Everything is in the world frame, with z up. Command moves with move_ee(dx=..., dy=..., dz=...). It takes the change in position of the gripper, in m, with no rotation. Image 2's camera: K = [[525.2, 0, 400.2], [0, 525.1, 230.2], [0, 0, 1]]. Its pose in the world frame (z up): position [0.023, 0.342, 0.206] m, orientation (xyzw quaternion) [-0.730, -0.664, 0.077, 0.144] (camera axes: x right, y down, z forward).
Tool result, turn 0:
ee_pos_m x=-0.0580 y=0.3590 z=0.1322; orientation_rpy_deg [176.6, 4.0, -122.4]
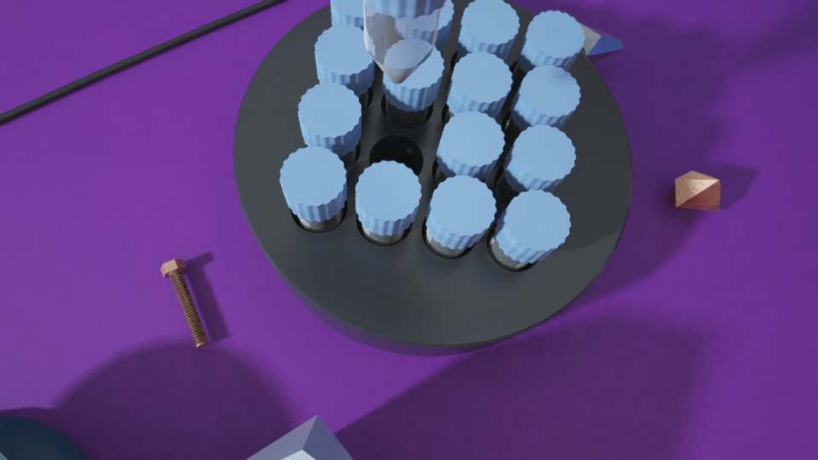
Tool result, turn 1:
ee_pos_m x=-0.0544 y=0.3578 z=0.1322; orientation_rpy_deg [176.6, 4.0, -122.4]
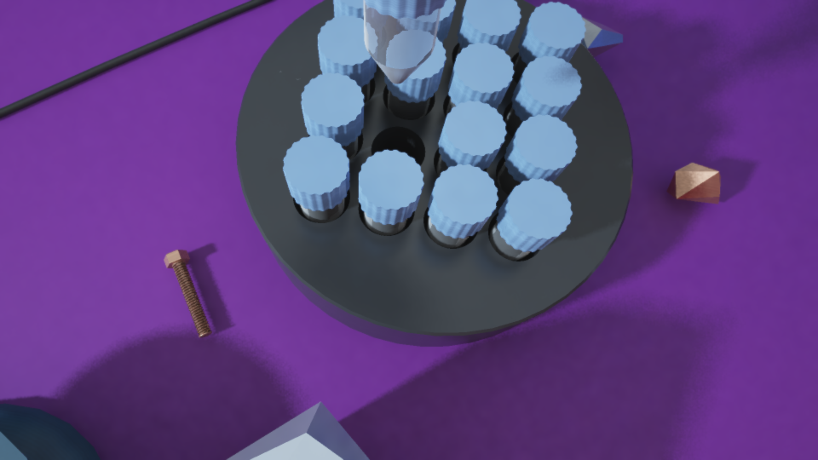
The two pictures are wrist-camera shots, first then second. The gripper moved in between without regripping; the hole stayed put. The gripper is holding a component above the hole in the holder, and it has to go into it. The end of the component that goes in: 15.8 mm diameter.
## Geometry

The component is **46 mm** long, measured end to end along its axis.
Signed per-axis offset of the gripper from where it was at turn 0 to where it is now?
x=0.0036 y=-0.0012 z=0.0000
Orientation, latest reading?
[176.6, 4.0, -122.4]
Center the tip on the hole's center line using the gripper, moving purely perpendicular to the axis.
move_ee(dx=-0.0095, dy=0.0058, dz=0.0000)
